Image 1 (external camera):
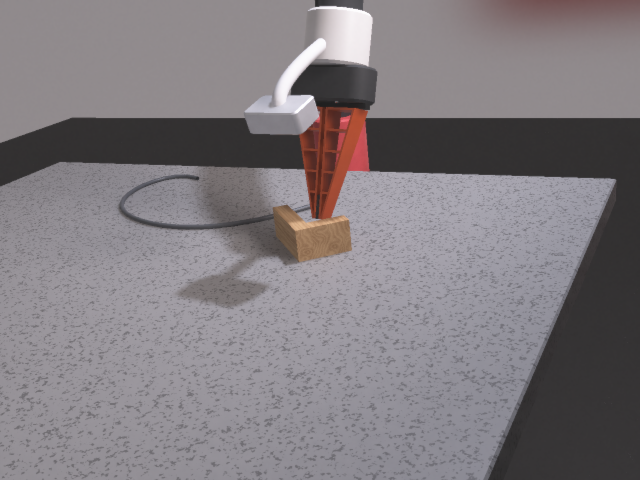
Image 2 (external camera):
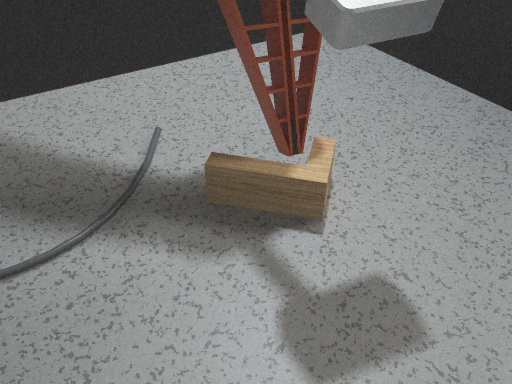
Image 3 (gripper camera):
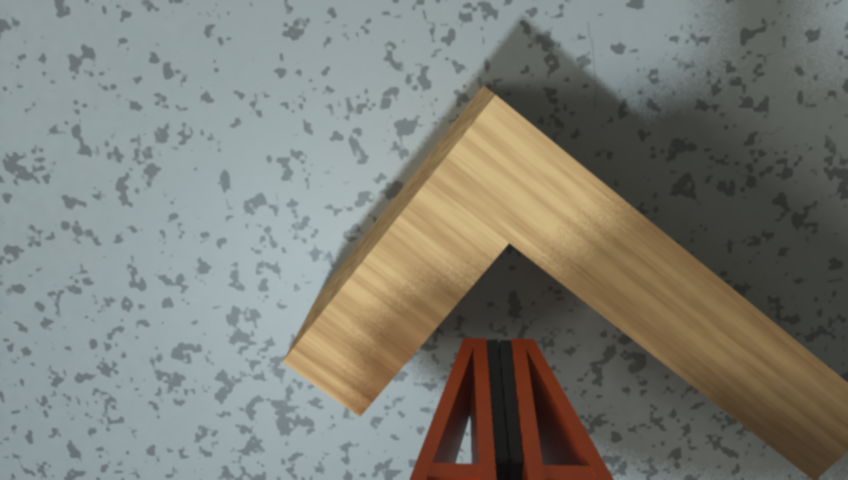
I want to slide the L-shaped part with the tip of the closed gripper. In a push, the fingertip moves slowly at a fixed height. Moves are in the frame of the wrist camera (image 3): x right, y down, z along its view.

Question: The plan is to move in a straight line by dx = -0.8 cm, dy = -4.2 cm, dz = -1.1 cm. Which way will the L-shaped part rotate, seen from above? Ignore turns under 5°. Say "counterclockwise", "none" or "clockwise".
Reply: clockwise
